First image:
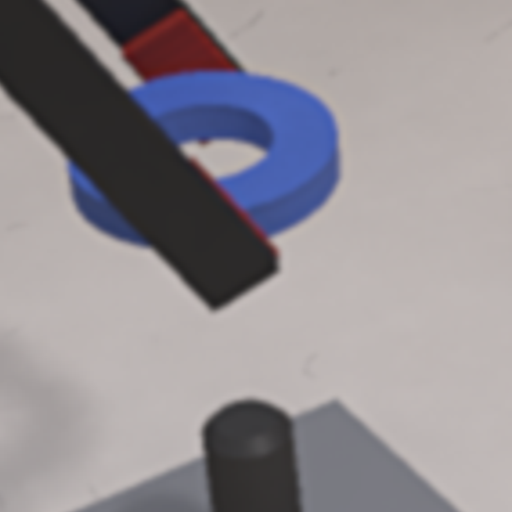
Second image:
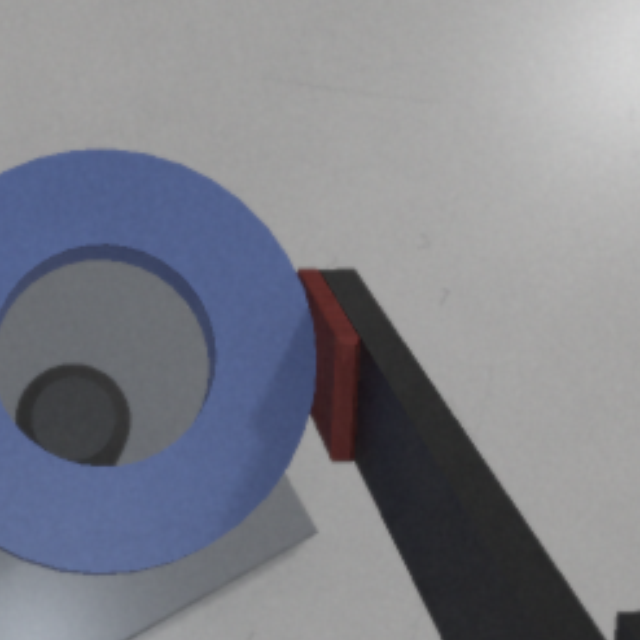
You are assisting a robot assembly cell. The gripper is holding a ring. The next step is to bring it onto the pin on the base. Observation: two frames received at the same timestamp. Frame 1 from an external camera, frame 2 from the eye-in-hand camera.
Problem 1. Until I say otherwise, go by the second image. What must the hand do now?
It's lined up and straight, so push it straight on.
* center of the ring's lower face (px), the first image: (206, 177)
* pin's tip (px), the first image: (245, 418)
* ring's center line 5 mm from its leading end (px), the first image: (203, 148)
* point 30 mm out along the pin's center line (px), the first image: (226, 254)
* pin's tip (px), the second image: (73, 418)
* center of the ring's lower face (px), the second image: (100, 365)
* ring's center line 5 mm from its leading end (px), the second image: (103, 355)
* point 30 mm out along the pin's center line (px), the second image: (81, 376)
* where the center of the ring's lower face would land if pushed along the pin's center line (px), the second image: (84, 430)
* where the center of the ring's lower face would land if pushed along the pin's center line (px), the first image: (236, 424)
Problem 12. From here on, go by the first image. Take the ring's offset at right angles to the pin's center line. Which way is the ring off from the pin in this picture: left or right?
left
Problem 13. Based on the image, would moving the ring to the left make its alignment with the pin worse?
Yes
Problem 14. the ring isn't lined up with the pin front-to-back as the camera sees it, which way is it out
forward, toward the camera
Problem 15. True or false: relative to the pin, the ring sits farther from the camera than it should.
False
